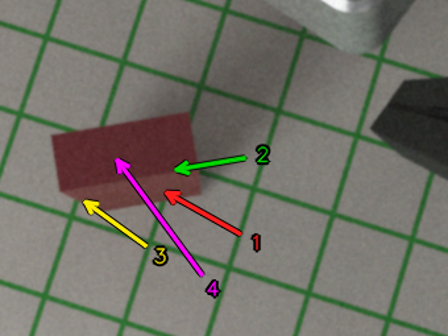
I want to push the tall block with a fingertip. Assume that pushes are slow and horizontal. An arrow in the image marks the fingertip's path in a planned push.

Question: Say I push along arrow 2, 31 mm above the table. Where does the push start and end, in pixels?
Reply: From (244, 158) to (177, 169)

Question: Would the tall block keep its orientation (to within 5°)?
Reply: Yes.
